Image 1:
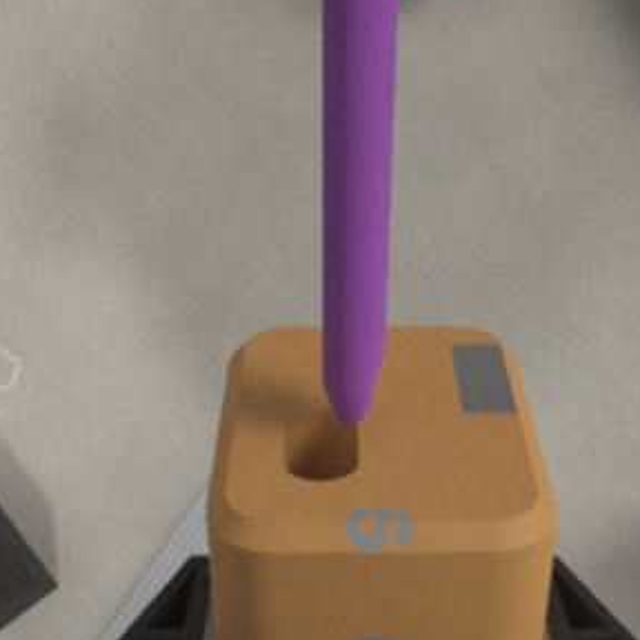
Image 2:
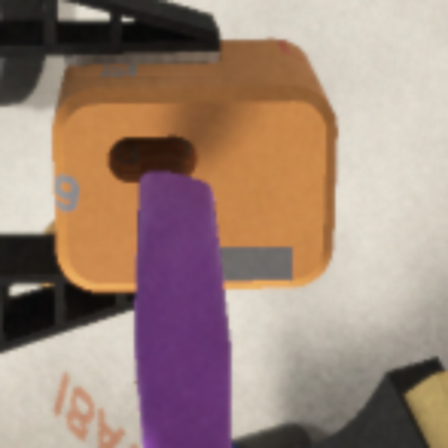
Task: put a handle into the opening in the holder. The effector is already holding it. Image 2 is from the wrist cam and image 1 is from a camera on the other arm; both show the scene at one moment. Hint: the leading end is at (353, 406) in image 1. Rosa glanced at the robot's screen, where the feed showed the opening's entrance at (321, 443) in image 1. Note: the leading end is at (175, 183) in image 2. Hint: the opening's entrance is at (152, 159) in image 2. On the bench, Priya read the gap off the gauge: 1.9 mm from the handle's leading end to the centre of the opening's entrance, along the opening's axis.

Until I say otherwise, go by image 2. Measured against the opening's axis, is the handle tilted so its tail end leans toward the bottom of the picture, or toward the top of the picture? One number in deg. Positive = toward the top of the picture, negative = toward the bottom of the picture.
-1
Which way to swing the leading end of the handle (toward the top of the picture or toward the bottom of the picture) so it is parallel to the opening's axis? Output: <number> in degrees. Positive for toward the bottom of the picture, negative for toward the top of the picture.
1
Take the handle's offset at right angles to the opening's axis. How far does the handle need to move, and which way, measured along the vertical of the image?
2.8 mm toward the top
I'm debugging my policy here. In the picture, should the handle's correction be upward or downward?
Upward
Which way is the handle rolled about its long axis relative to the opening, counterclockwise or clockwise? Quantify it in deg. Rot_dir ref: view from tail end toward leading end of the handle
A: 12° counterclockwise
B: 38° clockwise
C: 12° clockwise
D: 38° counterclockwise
C
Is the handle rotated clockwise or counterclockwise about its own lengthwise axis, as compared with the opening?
Clockwise
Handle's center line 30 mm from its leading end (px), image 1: (360, 30)
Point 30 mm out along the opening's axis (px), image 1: (315, 69)
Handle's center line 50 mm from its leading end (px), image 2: (180, 305)
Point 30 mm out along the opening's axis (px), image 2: (153, 220)
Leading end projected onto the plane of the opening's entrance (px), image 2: (175, 179)
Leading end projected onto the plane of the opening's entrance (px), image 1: (353, 425)
